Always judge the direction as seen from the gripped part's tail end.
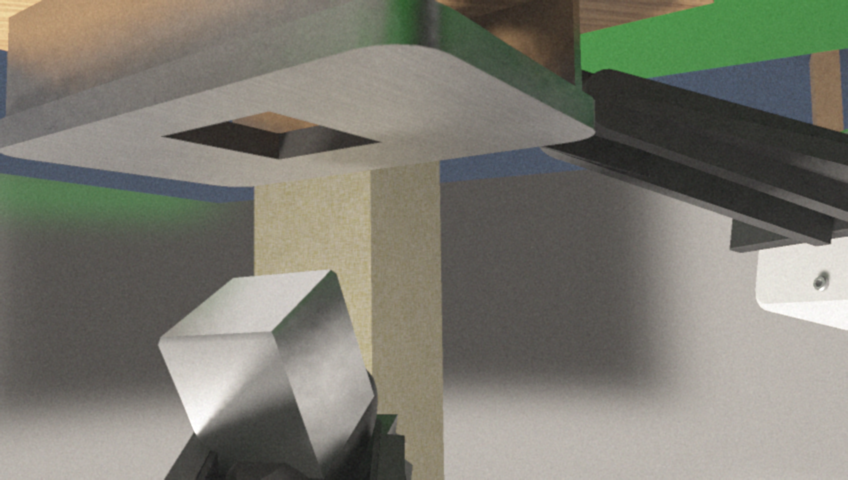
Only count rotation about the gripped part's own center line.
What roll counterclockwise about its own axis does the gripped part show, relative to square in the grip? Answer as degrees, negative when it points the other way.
19
